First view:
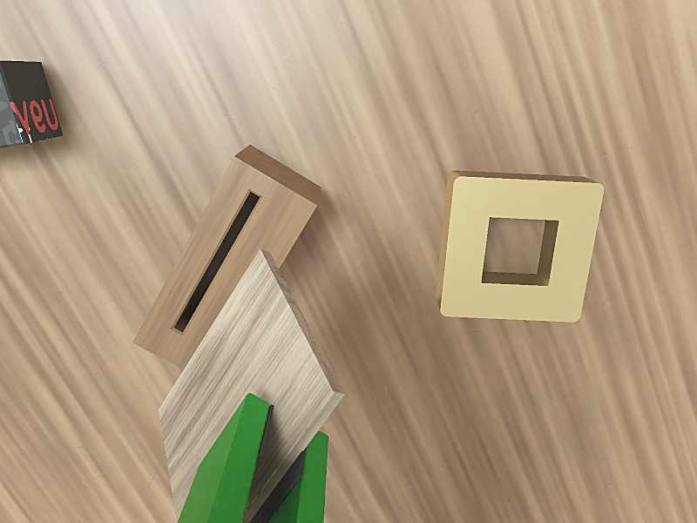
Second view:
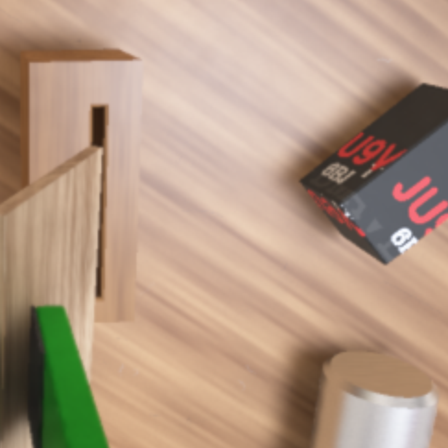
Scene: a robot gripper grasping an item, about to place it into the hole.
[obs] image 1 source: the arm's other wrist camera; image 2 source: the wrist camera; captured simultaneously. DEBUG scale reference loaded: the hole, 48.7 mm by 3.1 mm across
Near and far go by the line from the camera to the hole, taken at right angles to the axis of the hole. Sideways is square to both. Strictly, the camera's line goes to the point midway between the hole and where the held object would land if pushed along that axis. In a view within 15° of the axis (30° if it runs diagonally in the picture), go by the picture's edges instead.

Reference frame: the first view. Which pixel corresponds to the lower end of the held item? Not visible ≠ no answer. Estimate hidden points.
(211, 333)
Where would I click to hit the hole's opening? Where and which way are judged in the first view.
(214, 265)
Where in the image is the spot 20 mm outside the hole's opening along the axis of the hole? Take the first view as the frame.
(197, 290)
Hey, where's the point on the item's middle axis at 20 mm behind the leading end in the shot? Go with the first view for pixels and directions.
(230, 393)
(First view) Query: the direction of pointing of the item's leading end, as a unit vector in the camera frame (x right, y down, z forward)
[-0.37, -0.51, 0.78]
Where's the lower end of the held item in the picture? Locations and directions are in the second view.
(89, 268)
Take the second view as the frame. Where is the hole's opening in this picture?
(97, 206)
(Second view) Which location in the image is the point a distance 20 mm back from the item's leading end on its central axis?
(55, 308)
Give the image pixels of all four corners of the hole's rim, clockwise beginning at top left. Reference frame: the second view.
(92, 107), (105, 106), (101, 299), (89, 299)
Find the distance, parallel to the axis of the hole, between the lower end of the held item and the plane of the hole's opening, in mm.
38.1 mm
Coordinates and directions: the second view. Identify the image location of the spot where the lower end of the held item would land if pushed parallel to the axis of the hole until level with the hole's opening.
(63, 209)
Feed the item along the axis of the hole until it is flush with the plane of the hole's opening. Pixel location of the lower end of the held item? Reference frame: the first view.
(240, 278)
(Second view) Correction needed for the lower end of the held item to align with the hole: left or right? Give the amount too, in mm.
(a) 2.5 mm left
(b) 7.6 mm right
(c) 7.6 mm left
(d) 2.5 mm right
b
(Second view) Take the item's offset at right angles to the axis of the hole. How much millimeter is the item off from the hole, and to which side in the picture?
7.6 mm to the left
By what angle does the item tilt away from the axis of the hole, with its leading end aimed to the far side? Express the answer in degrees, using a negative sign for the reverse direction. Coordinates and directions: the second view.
+14
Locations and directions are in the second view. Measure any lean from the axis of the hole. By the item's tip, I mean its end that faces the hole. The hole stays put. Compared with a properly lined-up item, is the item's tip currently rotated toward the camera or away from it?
The tip is rotated 14° away from the camera.
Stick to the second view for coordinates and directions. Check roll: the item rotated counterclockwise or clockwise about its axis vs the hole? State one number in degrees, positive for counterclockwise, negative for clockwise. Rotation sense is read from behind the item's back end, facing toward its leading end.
-2
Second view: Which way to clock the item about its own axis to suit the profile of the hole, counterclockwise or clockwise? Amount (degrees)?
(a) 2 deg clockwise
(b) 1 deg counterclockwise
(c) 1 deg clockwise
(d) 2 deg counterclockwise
d
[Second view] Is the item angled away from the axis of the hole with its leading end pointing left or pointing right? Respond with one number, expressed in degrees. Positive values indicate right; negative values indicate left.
+23
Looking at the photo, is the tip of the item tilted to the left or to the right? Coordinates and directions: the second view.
To the right.
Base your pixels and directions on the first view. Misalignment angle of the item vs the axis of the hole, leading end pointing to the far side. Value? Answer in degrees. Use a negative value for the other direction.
-1
